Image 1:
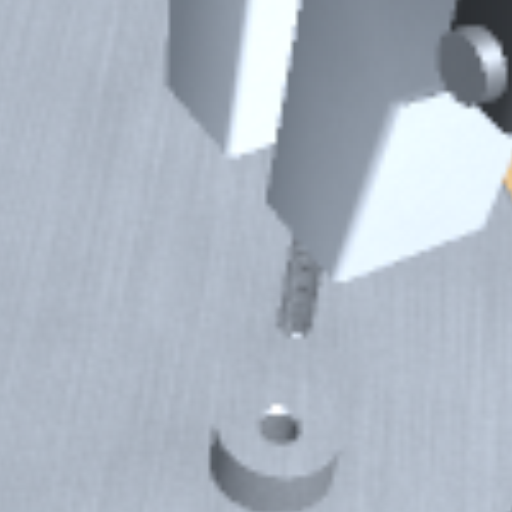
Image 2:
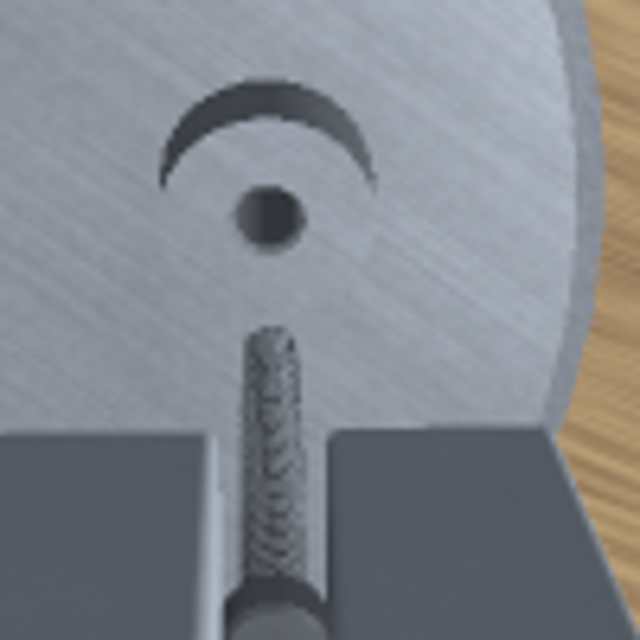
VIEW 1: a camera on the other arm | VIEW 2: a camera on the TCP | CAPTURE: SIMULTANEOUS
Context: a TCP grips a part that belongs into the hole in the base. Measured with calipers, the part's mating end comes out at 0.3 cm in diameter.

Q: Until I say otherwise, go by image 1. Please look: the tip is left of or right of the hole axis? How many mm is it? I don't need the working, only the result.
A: 0 mm
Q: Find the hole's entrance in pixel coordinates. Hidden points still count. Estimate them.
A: (279, 425)
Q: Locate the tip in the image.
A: (294, 326)
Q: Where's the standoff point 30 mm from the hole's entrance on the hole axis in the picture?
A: (325, 193)
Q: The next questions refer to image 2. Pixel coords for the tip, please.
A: (271, 350)
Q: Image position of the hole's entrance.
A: (267, 220)
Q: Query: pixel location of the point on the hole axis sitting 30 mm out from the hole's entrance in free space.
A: (269, 488)
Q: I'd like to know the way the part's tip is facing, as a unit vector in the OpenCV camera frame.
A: [-0.03, -0.39, 0.92]
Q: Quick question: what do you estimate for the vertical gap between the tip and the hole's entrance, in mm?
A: 14
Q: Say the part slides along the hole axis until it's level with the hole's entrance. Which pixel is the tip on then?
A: (269, 232)
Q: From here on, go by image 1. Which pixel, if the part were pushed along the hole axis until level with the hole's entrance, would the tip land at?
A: (273, 429)
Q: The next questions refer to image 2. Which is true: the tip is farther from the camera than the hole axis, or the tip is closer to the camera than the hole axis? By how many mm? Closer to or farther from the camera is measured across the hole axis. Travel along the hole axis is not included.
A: 1 mm farther
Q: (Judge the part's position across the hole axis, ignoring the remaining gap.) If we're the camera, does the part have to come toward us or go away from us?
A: toward us
